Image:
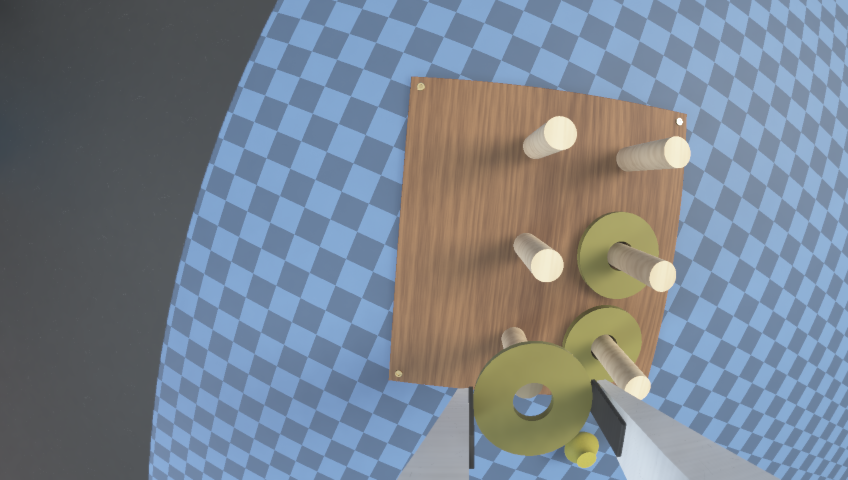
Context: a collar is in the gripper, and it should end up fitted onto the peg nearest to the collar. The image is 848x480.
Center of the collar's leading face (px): (532, 397)
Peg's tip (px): (527, 385)
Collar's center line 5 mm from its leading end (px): (533, 401)
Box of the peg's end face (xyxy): [512, 371, 543, 398]
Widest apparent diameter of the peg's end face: 31 px
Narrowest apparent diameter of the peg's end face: 26 px
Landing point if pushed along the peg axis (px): (527, 384)

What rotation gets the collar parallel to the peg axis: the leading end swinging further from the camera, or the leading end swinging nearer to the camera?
Nearer

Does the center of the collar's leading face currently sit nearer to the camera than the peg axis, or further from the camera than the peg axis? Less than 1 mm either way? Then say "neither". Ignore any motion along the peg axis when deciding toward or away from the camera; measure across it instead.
neither

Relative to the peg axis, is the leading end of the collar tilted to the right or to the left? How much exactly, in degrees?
0 degrees
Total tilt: 11 degrees
